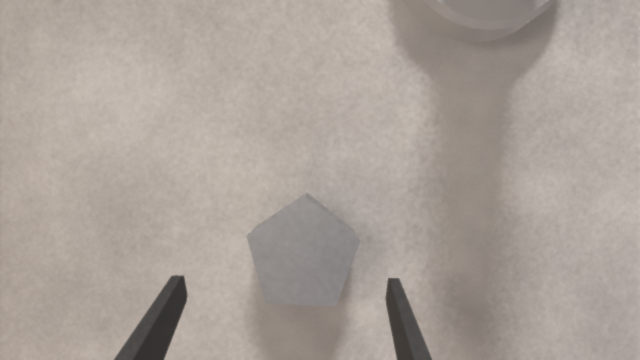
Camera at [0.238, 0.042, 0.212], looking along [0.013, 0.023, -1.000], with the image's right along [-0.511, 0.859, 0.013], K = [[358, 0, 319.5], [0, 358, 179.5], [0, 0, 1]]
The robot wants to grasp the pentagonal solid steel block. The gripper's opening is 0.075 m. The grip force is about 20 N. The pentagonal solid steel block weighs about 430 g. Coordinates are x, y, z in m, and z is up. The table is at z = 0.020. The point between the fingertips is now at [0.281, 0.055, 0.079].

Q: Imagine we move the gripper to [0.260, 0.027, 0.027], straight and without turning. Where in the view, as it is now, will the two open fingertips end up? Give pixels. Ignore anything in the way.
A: [196, 192] and [341, 194]

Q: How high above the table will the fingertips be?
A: 0.007 m

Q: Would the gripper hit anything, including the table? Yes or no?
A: Yes

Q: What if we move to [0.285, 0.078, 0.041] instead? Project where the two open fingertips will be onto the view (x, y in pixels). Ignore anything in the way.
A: [252, 293] and [407, 295]

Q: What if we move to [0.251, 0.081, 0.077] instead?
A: [286, 250] and [483, 253]
